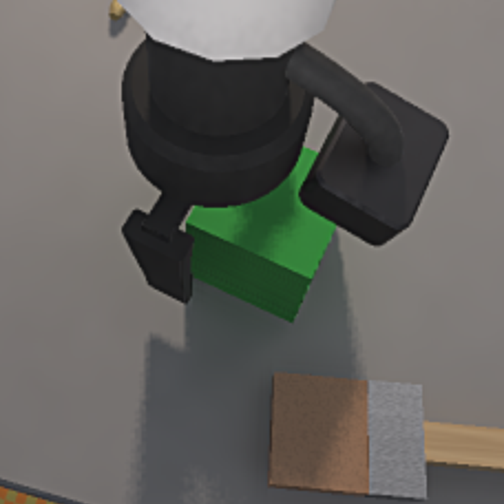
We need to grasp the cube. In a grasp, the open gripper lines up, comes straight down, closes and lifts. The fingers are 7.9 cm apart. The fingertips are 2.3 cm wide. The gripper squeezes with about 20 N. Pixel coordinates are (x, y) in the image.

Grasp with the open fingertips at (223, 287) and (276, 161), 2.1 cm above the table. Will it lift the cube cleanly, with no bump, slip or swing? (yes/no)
yes
